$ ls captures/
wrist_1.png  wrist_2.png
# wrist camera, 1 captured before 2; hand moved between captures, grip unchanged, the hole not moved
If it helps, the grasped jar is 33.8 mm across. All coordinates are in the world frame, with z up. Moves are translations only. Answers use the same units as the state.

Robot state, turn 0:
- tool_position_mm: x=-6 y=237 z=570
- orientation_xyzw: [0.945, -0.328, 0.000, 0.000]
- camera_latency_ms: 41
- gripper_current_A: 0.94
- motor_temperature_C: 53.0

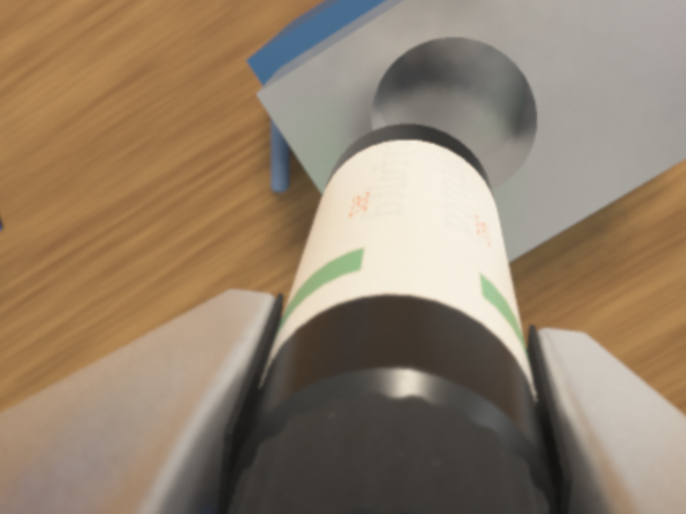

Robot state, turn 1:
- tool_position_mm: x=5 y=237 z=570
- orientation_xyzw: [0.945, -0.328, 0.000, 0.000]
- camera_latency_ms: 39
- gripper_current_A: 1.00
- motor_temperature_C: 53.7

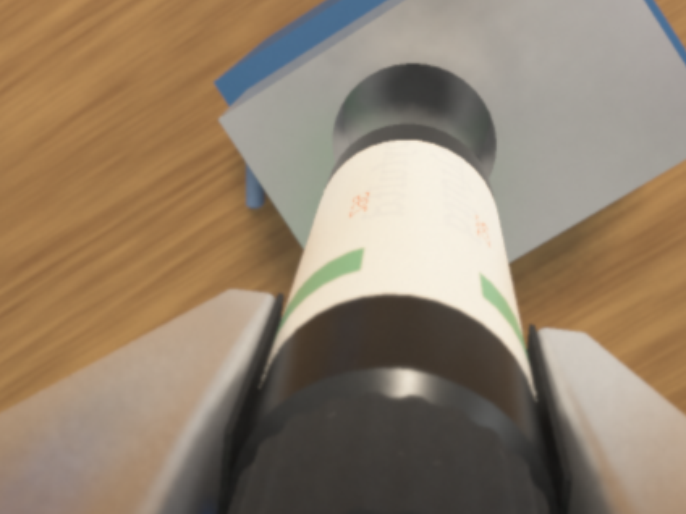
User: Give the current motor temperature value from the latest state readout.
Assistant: 53.7 C
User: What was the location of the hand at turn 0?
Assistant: x=-6 y=237 z=570
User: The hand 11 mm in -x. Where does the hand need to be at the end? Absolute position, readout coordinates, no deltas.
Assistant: x=-6 y=237 z=570
